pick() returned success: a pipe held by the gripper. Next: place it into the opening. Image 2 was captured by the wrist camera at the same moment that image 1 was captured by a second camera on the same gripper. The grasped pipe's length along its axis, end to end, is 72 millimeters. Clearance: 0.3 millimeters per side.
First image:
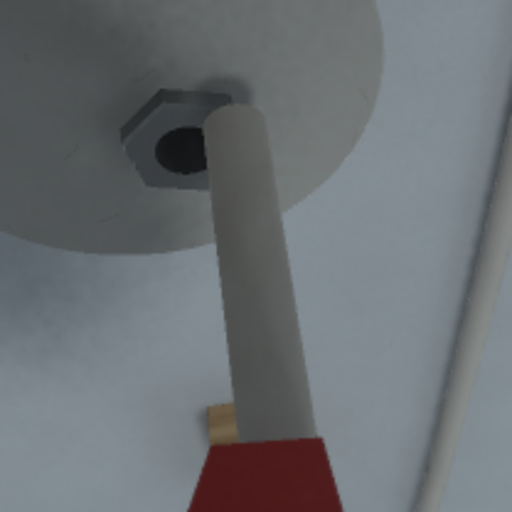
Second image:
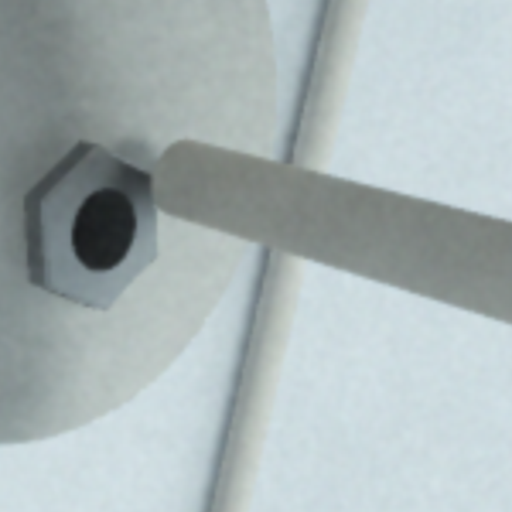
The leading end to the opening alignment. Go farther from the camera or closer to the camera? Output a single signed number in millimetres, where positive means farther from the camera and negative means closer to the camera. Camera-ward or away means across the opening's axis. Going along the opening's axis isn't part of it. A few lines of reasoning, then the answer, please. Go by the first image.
The first image: leading end at (234, 126), opening at (187, 150)
The second image: leading end at (181, 177), opening at (104, 230)
Let g be the gap along the axis, d the offset away from the first image's camera, and s the offset to the right in the first image
s ≈ 5.5 mm
In the first image it looks -2.2 mm out along the axis: 0.69 g + 0.72 d - 0.02 s = -2.2
In the second image it looks -6.0 mm across the axis (down is positive): 0.99 d - 0.1 s = -6.0
Solving: g = 2.7 mm, d = -5.5 mm
So: 5.5
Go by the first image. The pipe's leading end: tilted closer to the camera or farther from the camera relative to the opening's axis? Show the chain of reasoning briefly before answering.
If it were straight, the pipe would be seen about 43° from end-on
It's seen about 47° from end-on
Its back end leans 47 - 43 = 4° farther from the camera, so its leading end points closer to the camera
So: Closer
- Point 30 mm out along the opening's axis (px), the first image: (208, 369)
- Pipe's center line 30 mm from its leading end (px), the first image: (267, 364)
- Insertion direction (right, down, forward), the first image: [-0.11, -0.71, 0.70]
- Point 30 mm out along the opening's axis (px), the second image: (382, 296)
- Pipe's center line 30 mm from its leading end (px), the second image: (468, 260)
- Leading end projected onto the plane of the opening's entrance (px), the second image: (159, 174)
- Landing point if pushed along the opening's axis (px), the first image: (232, 109)
